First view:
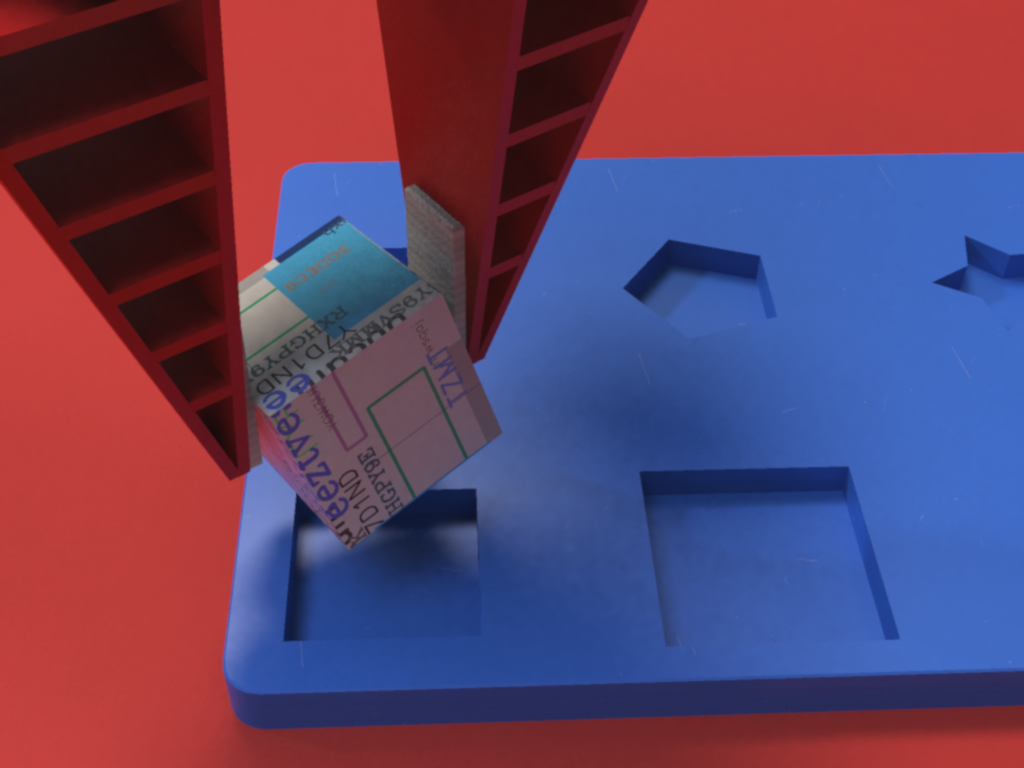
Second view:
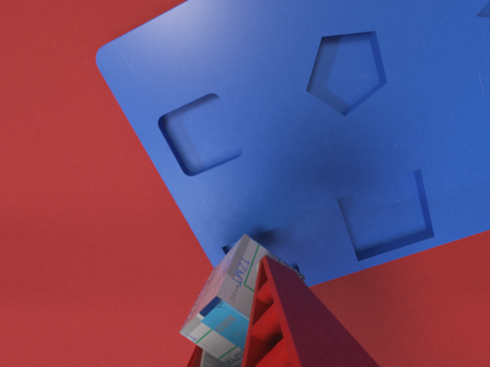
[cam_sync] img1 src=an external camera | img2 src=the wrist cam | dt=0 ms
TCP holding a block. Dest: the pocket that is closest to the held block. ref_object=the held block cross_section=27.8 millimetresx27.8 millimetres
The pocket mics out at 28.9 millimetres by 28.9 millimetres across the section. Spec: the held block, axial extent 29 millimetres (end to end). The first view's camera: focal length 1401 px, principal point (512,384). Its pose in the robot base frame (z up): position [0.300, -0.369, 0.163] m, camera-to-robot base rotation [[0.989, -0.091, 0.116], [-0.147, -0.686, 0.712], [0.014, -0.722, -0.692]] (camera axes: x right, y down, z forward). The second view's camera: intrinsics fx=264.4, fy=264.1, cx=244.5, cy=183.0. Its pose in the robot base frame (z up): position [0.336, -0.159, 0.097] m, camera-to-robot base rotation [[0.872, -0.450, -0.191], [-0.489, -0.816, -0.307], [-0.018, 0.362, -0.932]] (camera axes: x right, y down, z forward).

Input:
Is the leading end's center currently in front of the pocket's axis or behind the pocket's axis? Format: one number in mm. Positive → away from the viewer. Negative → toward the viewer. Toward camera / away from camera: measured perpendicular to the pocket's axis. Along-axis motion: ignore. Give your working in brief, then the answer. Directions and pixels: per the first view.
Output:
The first view: leading end at (378,445), pocket at (384,560)
The second view: leading end at (255,272), pocket at (262,261)
Let g be the gap along the axis, d the offset away from the first view's camera, and s the offset to the right in the first view
s ≈ 0.4 mm
In the first view it looks 17.2 mm out along the axis: 0.63 g + 0.78 d = 17.2
In the second view it looks 4.3 mm out along the axis: 0.61 g - 0.73 d - 0.31 s = 4.3
Solving: g = 17.1 mm, d = 8.2 mm
=> 8.2
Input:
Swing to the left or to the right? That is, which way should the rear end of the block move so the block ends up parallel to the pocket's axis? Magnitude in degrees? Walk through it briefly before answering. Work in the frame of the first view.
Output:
Leading end at (378,445)
20 mm back along its center line: (329,351)
If it were straight, that would be at (371,345)
The difference has a component of 42.6 px to the left
At about 7.22 px/mm, that's 42.6 / 7.22 = 5.9 mm
Its rear end leans asin(5.9 / 20) = 17° that way, so its leading end points to the right
=> 17 degrees right
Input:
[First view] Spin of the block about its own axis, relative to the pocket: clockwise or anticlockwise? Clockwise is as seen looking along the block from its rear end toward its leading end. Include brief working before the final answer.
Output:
Across its leading end, its midline runs from (303,500) to (451,390)
Matched to the pocket, that would run from (291,465) to (467,423)
So it's rolled about 34° anticlockwise
=> anticlockwise
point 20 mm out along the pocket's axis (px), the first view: (378,472)
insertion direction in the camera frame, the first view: [-0.01, 0.72, 0.69]
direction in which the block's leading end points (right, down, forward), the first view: [0.28, 0.68, 0.68]
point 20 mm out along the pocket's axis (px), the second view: (264,293)
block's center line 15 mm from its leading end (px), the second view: (245,304)
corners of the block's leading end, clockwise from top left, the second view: (245,233), (305,275), (264,306), (212,270)
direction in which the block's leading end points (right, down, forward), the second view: [0.29, -0.46, 0.84]
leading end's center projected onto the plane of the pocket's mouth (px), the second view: (255,247)
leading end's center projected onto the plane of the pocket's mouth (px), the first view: (384,519)
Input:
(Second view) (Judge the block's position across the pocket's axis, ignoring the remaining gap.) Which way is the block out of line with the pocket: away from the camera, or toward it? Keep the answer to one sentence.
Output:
It is out of line toward the camera.
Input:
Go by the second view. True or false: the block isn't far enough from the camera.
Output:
True
